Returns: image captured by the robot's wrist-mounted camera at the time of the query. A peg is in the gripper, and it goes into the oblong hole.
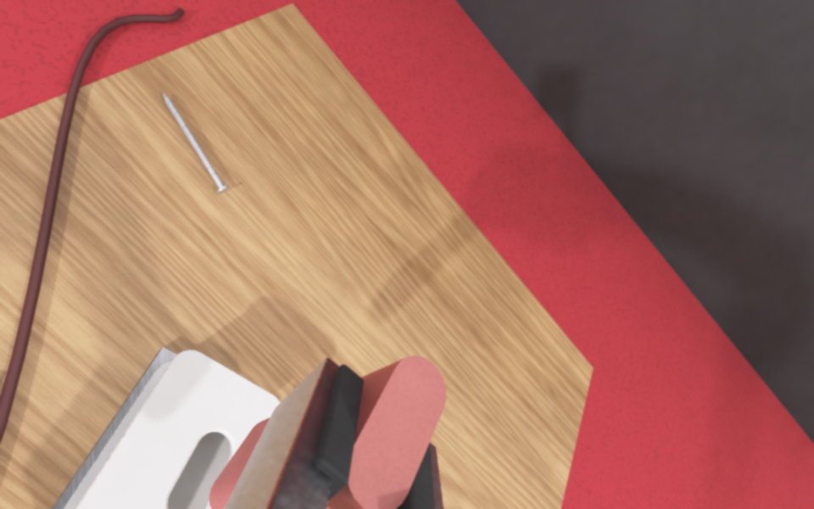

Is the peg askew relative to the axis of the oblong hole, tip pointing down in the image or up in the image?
down
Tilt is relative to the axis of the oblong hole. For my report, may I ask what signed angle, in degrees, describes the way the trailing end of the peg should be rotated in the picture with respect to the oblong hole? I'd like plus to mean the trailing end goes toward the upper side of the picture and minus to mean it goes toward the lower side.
-2°
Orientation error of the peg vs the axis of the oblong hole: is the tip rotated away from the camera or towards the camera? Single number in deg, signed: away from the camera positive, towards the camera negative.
+5
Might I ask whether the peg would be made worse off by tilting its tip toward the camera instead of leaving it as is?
No
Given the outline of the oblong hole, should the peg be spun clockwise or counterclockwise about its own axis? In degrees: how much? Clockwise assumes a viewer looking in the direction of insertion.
10° counterclockwise
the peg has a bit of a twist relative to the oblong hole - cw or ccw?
cw
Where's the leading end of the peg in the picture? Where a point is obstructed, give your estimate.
(251, 467)
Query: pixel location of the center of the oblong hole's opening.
(202, 474)
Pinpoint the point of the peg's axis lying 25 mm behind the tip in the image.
(281, 459)
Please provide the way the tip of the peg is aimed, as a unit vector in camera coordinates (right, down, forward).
[-0.56, 0.40, 0.72]
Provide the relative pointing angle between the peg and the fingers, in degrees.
54
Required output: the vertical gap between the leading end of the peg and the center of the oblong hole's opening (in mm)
42
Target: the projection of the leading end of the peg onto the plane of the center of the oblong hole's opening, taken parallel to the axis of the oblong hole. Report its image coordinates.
(203, 474)
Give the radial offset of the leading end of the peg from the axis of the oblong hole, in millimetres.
0
